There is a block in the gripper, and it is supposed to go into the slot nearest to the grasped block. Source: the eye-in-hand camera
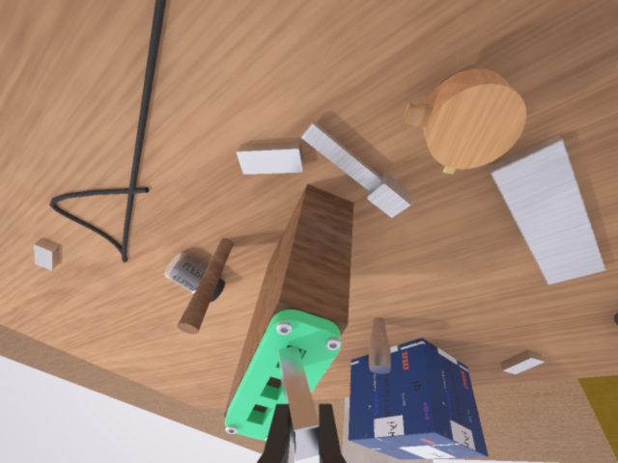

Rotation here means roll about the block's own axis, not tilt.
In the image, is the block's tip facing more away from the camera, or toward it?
away
